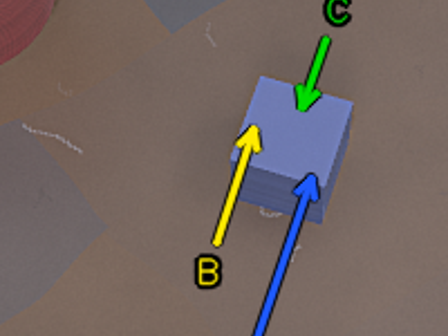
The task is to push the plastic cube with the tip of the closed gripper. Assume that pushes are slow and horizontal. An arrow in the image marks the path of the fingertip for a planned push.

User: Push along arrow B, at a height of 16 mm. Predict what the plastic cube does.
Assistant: It slides, and turns clockwise by about 55° (seen from above).
